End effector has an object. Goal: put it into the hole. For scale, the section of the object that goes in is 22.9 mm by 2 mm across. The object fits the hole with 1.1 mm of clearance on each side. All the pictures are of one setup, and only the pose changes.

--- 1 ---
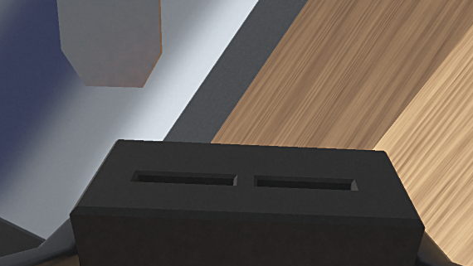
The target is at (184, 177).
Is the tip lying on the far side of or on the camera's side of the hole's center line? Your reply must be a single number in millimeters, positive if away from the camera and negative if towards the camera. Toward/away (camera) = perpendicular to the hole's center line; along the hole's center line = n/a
8
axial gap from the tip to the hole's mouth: 22 mm

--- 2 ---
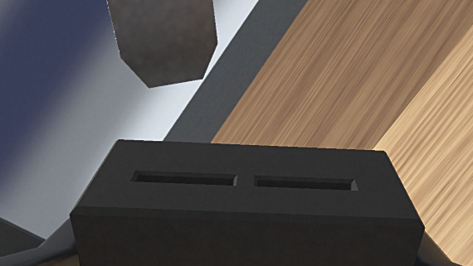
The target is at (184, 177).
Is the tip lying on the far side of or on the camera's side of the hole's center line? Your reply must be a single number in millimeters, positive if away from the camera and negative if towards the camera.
8
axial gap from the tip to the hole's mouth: 22 mm

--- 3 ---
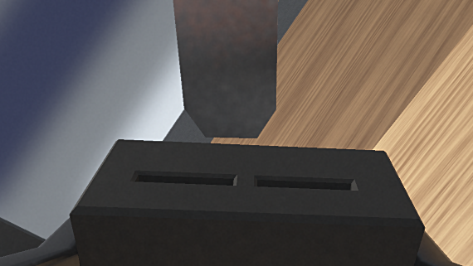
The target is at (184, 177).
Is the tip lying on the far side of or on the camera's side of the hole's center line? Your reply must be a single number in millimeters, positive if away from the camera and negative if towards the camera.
5
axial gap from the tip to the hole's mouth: 9 mm

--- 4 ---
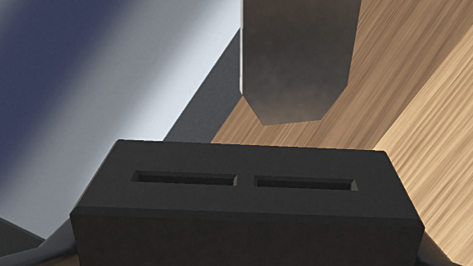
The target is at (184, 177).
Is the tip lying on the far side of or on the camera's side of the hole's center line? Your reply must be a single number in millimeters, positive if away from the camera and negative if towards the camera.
-9
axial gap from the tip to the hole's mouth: 20 mm

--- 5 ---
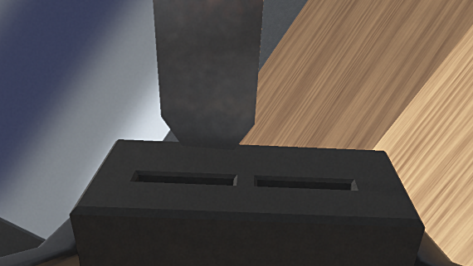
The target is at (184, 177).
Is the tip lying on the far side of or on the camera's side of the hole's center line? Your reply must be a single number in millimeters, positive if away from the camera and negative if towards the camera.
3
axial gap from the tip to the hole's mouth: 7 mm
